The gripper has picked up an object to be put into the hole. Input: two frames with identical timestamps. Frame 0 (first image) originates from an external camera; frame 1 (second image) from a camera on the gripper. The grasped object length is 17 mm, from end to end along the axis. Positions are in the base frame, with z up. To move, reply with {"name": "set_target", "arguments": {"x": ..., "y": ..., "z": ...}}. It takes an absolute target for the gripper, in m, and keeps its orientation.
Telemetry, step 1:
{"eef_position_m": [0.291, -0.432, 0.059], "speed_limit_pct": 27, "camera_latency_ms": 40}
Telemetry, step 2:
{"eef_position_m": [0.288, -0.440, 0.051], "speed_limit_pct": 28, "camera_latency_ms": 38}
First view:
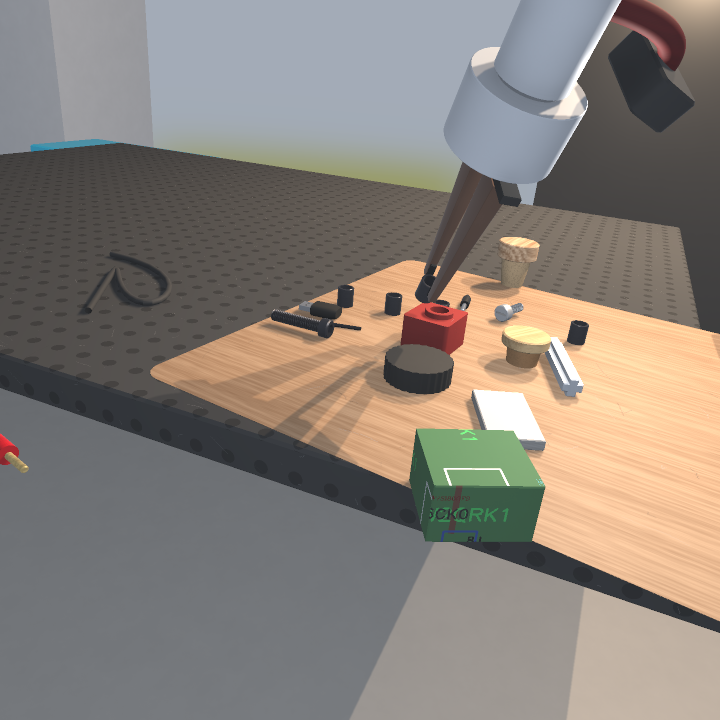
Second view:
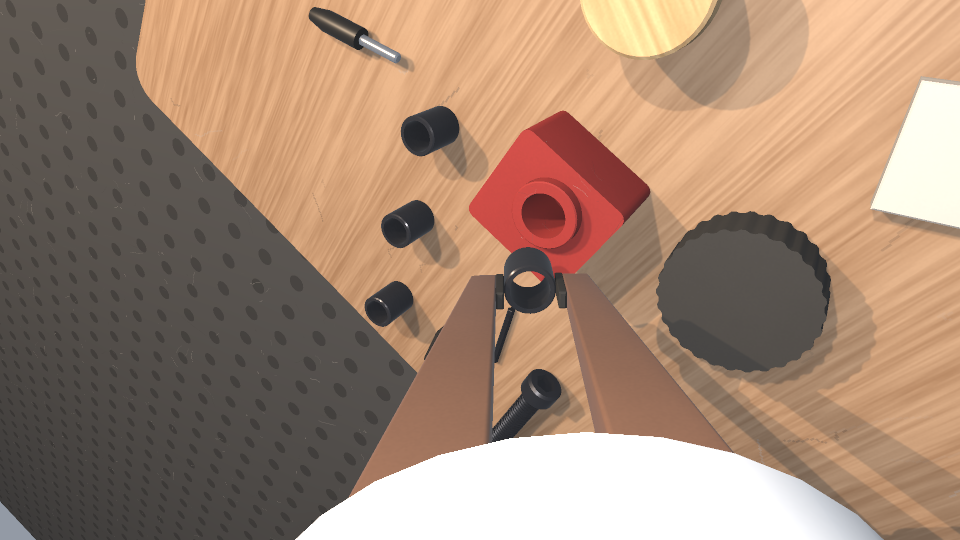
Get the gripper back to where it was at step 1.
{"name": "set_target", "arguments": {"x": 0.291, "y": -0.432, "z": 0.059}}
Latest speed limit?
28%
